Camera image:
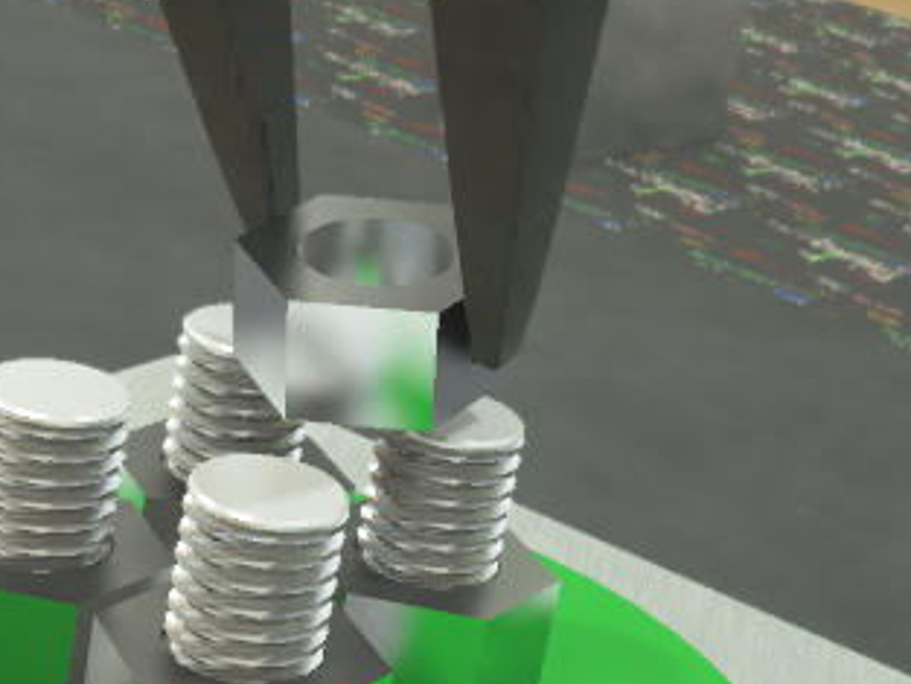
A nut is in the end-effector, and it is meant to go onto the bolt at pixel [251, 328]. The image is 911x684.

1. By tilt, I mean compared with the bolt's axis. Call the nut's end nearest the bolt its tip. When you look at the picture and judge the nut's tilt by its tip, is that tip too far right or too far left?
The tip is too far right.
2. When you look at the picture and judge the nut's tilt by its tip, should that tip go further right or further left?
The tip should go further left.
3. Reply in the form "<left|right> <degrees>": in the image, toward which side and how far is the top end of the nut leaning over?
left 7
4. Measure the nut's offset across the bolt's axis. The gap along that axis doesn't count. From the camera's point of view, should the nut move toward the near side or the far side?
Toward the far side.
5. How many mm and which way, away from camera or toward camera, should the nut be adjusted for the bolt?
22.4 mm away from the camera.
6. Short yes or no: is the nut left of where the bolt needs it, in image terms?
No
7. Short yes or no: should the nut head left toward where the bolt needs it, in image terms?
Yes
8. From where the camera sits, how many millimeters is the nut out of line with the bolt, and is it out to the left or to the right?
20.3 mm, to the right
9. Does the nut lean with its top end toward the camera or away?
toward
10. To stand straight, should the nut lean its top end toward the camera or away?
away
